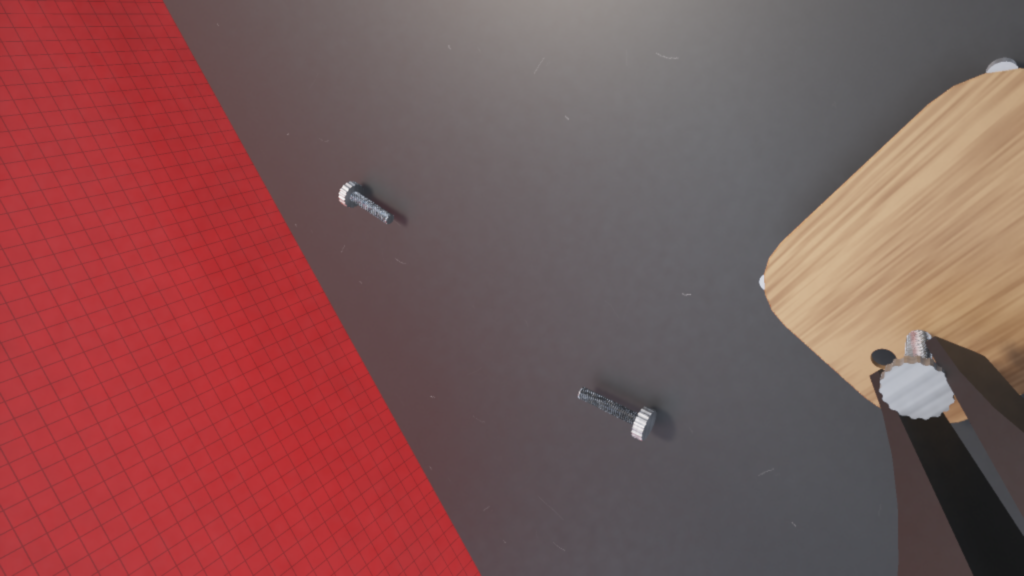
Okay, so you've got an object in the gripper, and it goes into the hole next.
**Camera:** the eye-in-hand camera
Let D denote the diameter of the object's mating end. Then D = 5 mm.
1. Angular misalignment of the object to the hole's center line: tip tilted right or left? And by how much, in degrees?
3° left

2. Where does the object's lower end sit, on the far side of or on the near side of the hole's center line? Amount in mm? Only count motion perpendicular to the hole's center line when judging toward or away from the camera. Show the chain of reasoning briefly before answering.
Tip at (919, 339), hole at (883, 358)
Gap along the axis ≈ 0.3 mm
Pushed straight in, it lands at (919, 338)
Its miss has a component of 28.2 px to the near side
Scale that way ≈ 3.8 px/mm
Offset = 28.2 / 3.8 = 7.4 mm
So: 7.4 mm to the near side

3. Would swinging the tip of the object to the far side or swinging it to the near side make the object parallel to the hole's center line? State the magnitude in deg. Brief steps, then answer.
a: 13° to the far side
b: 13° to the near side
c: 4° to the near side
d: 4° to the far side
Tip at (919, 339)
20 mm back along its center line: (917, 373)
If it were straight, that would be at (909, 378)
The difference has a component of 5.8 px to the near side
At about 4.31 px/mm, that's 5.8 / 4.31 = 1.3 mm
Its rear end leans asin(1.3 / 20) = 4° that way, so its tip points to the far side
So: c

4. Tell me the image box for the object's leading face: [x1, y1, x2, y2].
[906, 329, 932, 348]

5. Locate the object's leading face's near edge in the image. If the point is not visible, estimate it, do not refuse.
(922, 329)

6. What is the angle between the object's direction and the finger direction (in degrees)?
43

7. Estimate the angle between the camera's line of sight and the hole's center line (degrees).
27

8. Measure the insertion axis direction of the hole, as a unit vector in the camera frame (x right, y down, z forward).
[0.61, -0.34, 0.71]

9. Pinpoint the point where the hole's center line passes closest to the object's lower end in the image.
(883, 359)
